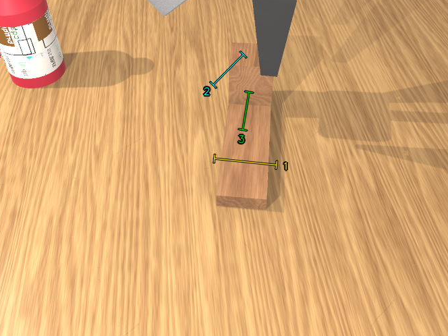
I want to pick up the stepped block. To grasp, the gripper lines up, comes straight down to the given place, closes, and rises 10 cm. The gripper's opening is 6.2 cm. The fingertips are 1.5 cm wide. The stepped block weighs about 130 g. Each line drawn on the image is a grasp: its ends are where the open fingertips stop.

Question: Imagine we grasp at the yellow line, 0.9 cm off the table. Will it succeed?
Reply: Yes.
